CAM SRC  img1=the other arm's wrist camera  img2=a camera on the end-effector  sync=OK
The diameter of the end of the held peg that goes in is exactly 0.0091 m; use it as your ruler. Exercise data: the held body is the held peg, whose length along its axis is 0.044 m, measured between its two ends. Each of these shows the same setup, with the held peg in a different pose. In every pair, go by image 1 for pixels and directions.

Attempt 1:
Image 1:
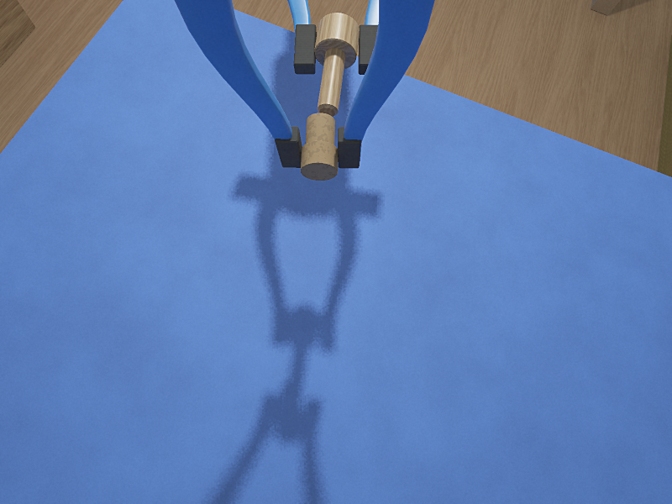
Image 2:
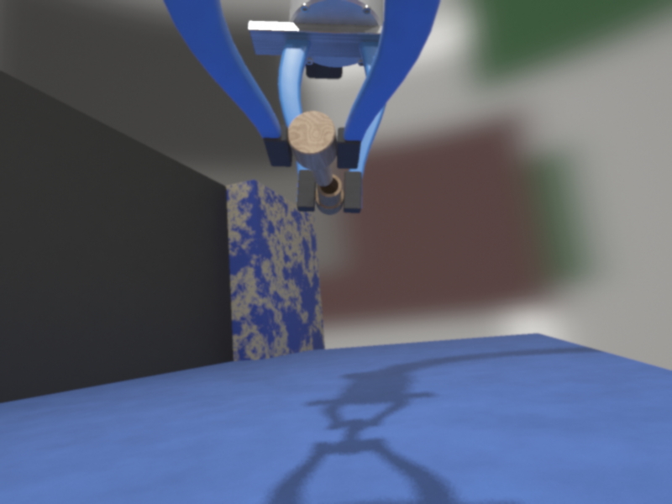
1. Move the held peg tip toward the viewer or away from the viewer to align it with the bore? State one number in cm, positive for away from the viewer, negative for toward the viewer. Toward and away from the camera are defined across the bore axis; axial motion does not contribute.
0.25
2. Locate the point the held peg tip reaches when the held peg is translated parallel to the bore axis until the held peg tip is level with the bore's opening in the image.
(327, 118)
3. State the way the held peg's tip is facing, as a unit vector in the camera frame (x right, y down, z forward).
[-0.11, 0.95, -0.28]
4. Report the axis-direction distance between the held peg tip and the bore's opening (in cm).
0.29 cm

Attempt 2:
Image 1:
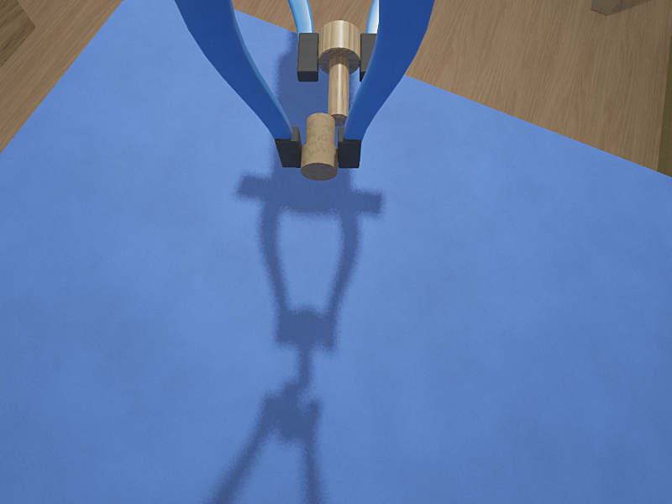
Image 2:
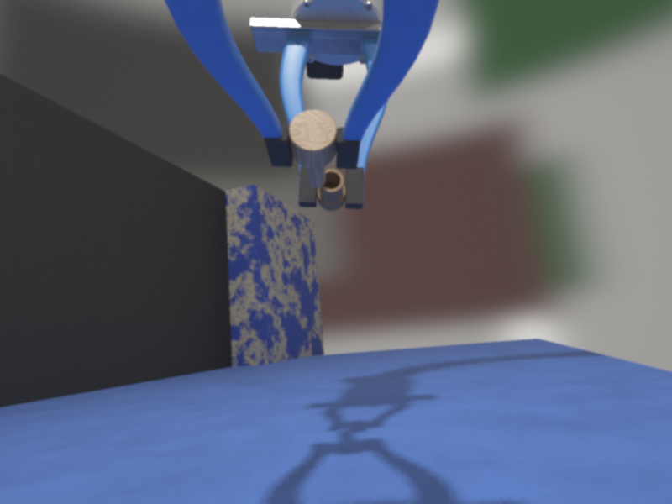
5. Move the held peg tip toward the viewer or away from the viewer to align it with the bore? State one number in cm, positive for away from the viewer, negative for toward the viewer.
-0.06
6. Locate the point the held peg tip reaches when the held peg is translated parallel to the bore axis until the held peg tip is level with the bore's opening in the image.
(338, 123)
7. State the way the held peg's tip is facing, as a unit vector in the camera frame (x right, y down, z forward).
[-0.02, 0.97, -0.24]
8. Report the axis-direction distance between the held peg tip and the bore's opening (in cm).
0.05 cm
